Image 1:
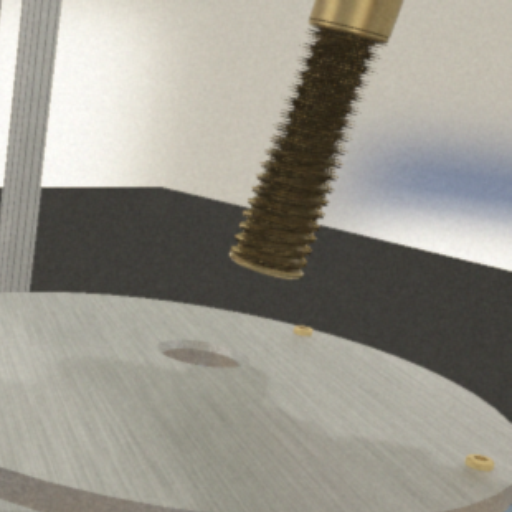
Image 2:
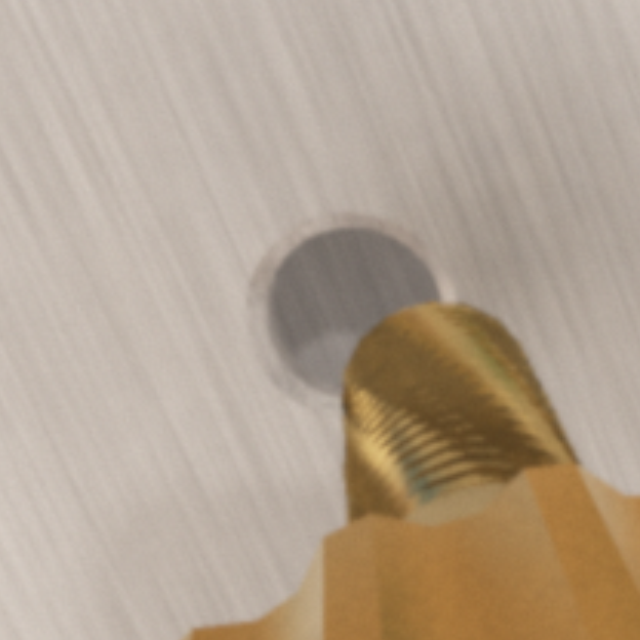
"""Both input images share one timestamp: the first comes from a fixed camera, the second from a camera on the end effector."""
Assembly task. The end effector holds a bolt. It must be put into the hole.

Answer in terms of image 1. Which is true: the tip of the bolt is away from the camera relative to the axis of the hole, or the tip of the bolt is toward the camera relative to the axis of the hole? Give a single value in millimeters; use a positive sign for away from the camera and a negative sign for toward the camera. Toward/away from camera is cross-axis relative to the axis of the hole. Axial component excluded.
-2.2

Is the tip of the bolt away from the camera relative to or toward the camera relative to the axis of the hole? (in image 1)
toward

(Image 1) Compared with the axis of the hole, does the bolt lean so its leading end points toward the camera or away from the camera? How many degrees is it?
away, 0.1°

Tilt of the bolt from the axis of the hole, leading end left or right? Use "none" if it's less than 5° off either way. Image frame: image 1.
left

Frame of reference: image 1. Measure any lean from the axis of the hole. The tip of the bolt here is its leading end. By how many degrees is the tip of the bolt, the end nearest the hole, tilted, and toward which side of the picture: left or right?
8.4° to the left
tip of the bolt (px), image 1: (264, 267)
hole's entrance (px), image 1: (202, 353)
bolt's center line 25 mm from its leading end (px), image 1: (298, 172)
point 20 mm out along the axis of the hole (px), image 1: (214, 281)
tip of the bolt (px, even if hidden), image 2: (437, 392)
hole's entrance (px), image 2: (352, 318)
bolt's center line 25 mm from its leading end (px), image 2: (457, 466)
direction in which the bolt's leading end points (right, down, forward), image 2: [-0.19, -0.27, 0.94]
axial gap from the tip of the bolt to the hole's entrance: 25.9 mm
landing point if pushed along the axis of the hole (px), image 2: (455, 335)
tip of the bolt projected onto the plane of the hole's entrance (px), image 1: (246, 362)
